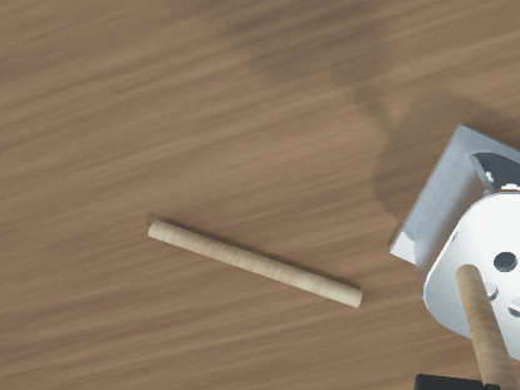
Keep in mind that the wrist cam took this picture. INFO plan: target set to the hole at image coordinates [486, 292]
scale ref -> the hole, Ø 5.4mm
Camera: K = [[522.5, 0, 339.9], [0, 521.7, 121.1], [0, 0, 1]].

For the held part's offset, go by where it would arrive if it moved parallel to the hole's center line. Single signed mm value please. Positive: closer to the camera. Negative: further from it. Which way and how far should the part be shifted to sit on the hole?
-12
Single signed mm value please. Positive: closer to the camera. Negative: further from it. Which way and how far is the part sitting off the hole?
12
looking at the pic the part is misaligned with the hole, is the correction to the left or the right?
to the right
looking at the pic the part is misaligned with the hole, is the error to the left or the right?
to the left
